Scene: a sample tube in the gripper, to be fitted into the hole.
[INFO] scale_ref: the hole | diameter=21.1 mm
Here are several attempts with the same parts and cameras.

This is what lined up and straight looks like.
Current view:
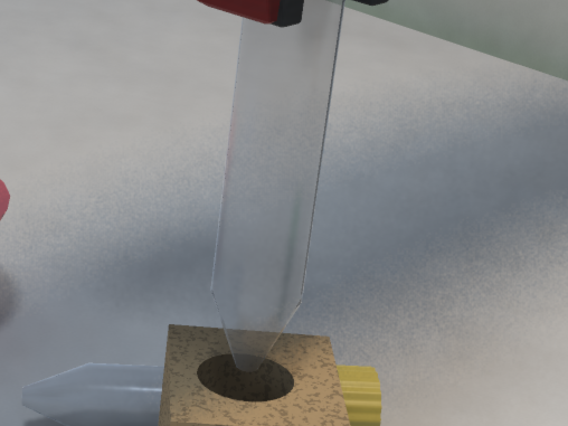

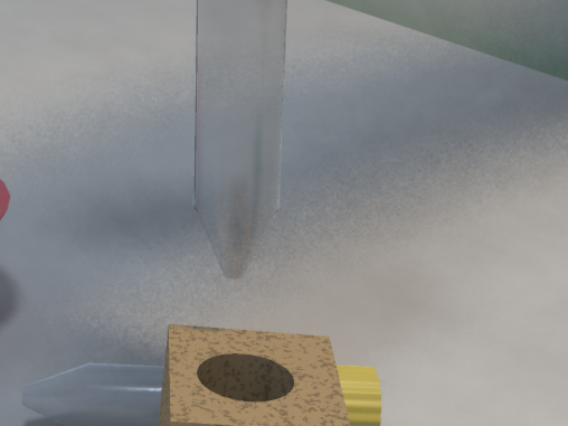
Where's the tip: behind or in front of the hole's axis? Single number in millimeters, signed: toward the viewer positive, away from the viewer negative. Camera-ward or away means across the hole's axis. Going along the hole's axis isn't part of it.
-27.6

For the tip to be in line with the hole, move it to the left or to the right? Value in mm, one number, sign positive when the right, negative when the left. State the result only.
5.4

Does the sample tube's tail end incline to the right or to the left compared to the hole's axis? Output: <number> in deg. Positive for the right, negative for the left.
-5

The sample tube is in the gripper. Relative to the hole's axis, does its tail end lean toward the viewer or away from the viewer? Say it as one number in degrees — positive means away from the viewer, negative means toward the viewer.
-2

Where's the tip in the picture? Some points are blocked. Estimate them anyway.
(234, 274)

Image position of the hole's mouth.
(245, 377)

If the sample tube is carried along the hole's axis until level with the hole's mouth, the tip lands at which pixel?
(229, 317)

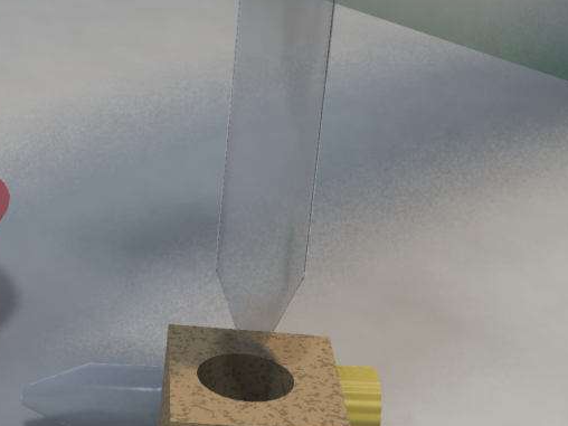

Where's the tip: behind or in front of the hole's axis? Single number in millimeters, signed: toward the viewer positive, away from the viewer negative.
-4.6

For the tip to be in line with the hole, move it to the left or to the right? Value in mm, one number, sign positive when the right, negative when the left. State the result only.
-0.6

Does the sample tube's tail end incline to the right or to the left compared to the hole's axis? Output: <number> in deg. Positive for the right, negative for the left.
-2

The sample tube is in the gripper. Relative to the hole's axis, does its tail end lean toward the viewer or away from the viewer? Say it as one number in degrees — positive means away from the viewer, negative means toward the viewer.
5

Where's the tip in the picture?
(252, 346)

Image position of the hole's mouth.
(245, 377)

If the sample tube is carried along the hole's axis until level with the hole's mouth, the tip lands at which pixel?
(249, 367)

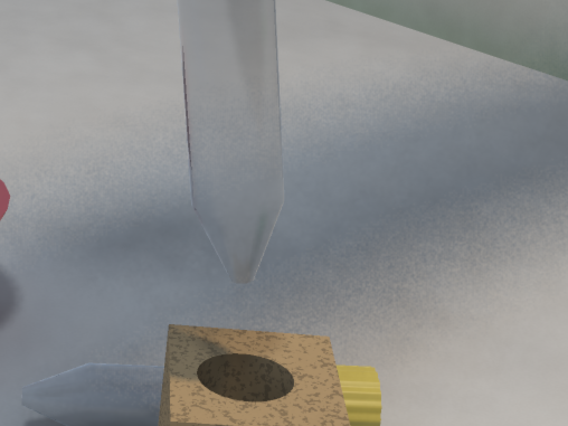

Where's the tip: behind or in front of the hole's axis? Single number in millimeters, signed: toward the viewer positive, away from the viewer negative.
-2.3

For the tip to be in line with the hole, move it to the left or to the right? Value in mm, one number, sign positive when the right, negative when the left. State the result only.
3.3

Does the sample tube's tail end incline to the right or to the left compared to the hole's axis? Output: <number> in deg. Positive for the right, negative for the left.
-10

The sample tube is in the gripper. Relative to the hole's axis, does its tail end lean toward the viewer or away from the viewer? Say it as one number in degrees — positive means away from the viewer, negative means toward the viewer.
3

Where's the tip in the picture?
(242, 279)

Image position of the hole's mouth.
(245, 377)

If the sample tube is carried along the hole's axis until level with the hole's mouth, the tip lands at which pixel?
(231, 369)

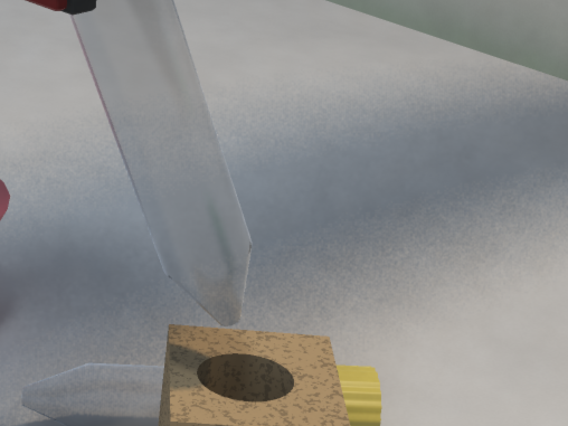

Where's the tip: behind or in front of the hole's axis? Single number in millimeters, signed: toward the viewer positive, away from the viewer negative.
-2.7

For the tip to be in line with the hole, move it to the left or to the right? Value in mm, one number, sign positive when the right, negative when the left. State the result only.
5.0

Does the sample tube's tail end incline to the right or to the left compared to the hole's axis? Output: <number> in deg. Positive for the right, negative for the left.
-21

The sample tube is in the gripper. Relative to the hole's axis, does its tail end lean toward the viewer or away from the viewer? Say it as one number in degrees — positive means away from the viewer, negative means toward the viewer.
-12

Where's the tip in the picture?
(229, 319)

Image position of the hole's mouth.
(245, 377)

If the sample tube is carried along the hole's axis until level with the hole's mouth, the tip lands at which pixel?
(223, 368)

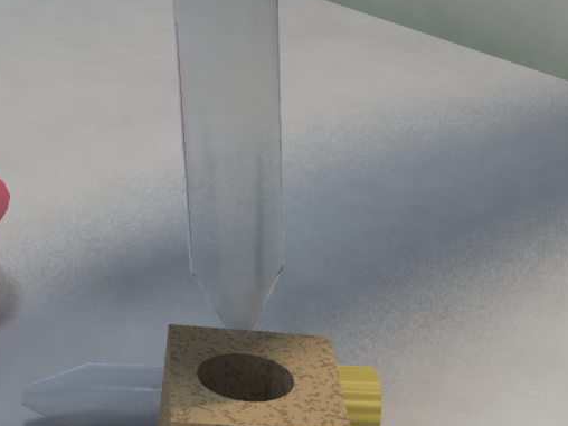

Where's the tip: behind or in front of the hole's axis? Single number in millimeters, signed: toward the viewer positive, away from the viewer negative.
1.8

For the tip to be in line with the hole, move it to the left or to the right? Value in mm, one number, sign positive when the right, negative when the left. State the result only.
2.4

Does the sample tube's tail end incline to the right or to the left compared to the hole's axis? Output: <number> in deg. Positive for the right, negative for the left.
-8

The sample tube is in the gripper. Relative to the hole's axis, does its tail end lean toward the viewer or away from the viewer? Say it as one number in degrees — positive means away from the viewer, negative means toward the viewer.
-12

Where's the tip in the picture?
(240, 330)

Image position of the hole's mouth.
(245, 377)

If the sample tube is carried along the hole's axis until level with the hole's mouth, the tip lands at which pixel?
(233, 379)

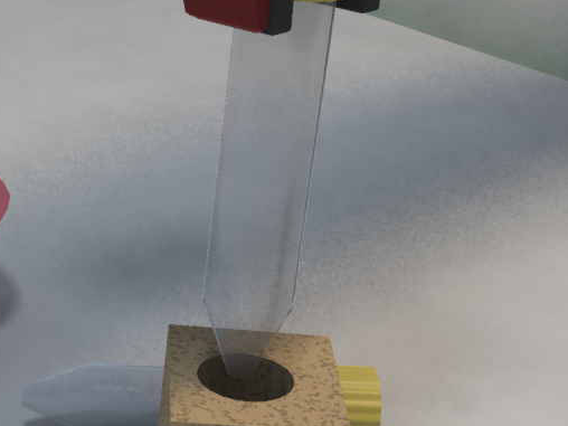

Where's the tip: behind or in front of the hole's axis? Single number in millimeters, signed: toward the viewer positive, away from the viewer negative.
-1.0

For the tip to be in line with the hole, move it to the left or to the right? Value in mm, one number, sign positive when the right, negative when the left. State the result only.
1.6

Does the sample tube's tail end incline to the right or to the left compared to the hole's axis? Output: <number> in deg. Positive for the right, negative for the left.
0

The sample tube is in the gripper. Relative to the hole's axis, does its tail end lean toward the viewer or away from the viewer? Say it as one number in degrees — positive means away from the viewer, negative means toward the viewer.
0

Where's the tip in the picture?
(238, 373)

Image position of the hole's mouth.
(245, 377)

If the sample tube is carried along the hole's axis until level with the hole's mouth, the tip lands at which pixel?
(238, 373)

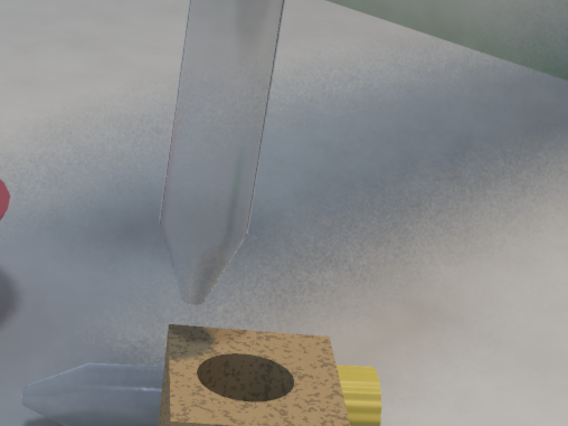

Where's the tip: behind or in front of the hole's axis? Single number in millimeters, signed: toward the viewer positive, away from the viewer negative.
-10.9

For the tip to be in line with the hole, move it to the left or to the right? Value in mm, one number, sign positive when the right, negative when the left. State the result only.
13.4

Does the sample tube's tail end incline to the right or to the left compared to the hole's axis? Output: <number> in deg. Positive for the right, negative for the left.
2

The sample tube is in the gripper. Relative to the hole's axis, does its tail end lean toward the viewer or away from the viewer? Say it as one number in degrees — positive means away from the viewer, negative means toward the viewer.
4

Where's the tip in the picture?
(192, 300)

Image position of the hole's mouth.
(245, 377)

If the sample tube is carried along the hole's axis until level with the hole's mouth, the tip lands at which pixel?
(187, 346)
